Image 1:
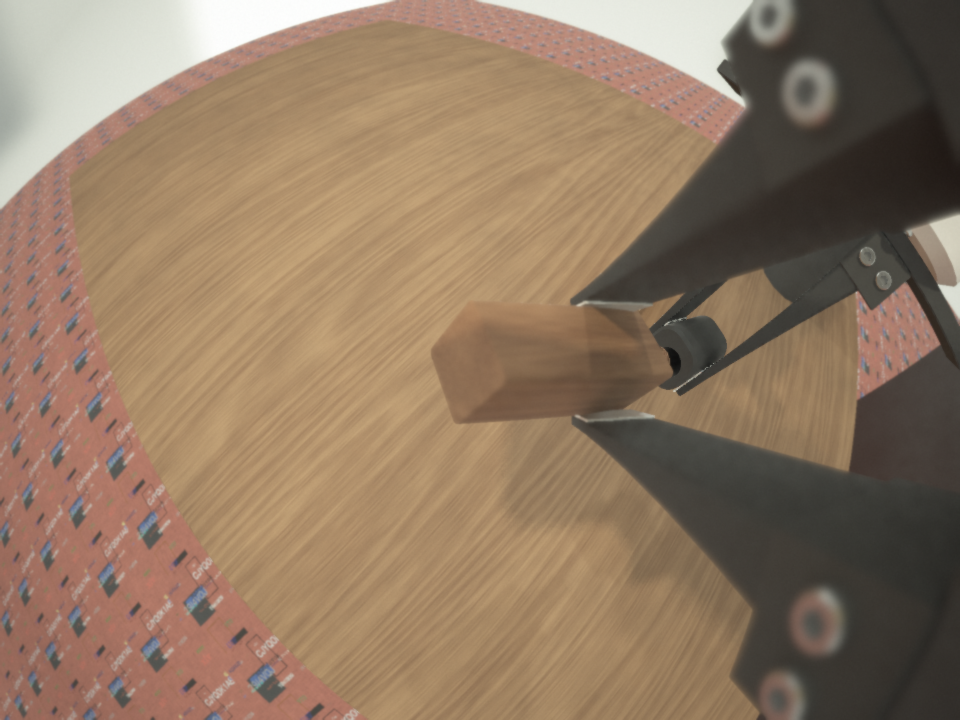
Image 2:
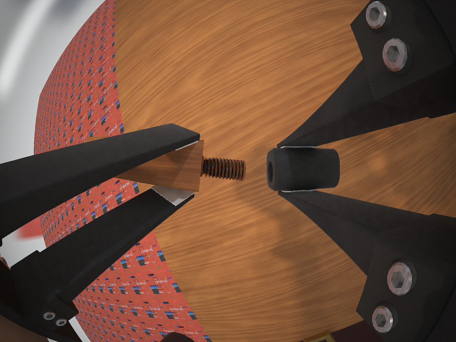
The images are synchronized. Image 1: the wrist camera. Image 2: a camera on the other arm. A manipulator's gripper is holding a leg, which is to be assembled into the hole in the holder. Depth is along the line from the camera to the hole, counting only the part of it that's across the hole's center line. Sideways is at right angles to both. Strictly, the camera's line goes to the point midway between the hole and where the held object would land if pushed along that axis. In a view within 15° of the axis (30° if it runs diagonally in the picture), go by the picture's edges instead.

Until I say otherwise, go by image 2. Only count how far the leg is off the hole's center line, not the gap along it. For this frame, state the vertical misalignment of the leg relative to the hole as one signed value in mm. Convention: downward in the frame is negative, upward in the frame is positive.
+0.9 mm
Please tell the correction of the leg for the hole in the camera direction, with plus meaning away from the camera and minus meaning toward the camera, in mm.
+4.6 mm
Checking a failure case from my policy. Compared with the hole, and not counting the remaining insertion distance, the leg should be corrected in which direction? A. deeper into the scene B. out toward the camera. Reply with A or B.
A
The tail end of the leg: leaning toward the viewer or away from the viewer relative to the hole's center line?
toward
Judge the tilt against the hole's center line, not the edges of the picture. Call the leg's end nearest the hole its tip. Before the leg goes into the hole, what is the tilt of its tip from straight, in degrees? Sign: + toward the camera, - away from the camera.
-10°
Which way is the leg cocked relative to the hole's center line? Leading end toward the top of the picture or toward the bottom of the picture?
down
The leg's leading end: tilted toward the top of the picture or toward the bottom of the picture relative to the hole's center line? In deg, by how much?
down, 7 degrees
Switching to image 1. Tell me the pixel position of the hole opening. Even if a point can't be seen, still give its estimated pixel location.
(667, 362)
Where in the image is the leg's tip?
(656, 361)
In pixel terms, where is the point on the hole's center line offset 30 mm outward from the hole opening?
(621, 382)
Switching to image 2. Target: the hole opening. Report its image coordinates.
(270, 172)
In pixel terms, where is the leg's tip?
(243, 170)
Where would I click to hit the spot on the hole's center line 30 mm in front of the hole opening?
(210, 173)
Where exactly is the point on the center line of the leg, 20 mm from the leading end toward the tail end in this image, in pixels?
(200, 166)
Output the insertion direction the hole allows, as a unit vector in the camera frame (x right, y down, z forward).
[1.00, -0.02, -0.01]
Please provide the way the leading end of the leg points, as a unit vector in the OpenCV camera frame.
[0.98, 0.10, 0.16]
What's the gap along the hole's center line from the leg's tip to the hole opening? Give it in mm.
13.9 mm
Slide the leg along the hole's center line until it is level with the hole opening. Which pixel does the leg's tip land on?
(272, 170)
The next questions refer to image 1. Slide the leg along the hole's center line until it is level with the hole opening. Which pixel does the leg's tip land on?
(675, 353)
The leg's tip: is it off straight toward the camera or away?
Away, by 8°.
